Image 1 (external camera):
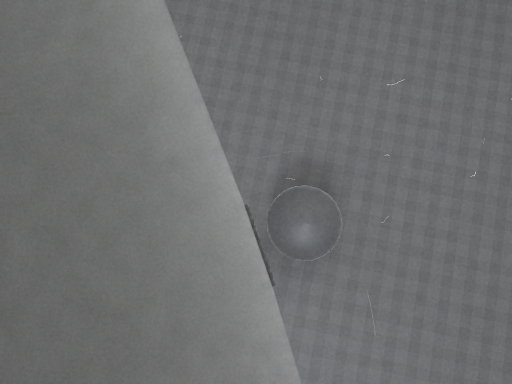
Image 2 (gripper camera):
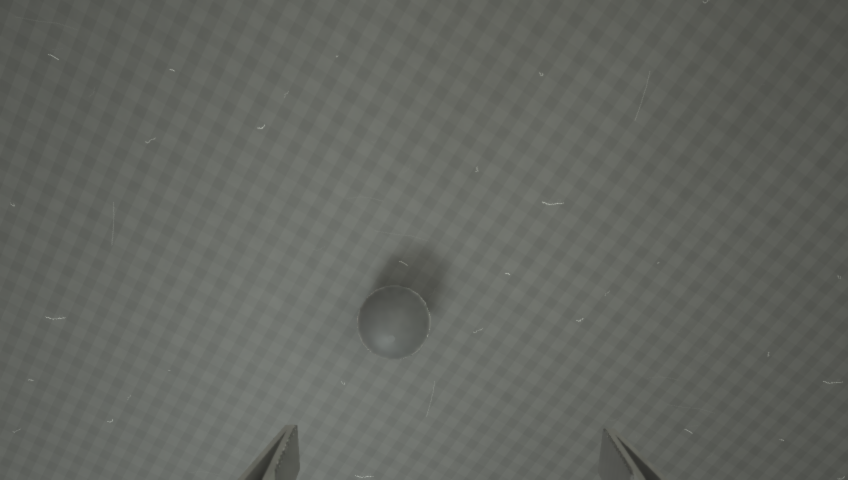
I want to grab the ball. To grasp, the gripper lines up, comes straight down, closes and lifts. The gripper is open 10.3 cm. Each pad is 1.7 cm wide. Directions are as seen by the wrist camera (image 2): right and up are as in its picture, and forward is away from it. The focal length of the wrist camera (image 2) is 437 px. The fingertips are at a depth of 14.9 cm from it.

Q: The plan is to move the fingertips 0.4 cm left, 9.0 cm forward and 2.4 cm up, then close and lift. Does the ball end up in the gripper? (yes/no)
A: yes
